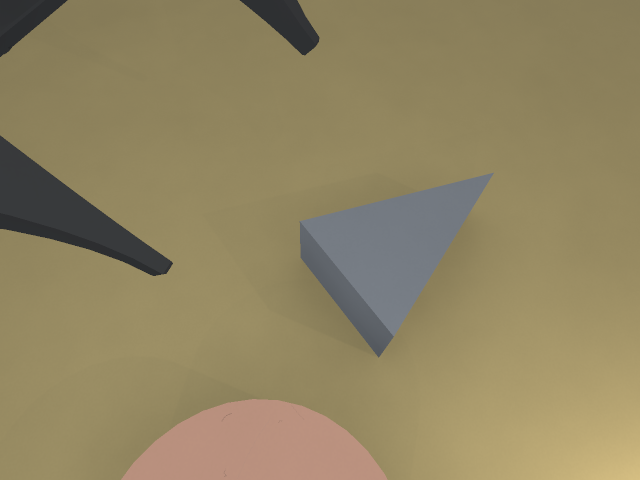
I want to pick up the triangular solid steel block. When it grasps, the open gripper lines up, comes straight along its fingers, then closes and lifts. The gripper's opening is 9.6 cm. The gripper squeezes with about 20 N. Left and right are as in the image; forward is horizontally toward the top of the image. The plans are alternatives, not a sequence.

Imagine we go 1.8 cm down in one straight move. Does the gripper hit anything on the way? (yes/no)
no

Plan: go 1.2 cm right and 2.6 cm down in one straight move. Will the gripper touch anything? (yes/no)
no
